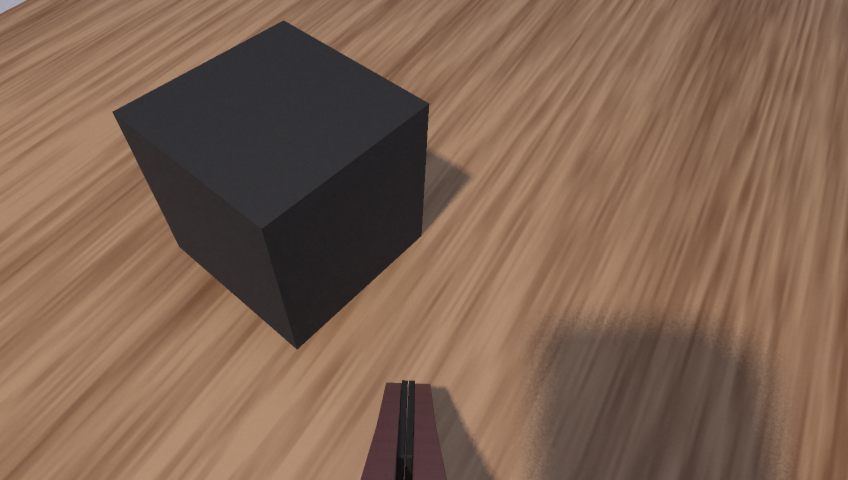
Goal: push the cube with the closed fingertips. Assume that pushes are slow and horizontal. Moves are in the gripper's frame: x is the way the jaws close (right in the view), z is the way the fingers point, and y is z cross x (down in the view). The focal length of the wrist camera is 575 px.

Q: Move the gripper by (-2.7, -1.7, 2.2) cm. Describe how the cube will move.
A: It slides, and turns clockwise by about 10° (seen from above).

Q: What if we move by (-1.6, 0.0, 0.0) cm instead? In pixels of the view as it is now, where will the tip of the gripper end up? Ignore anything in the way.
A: (332, 398)

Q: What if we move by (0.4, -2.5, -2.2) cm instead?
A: (438, 333)

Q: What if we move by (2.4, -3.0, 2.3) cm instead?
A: (516, 235)
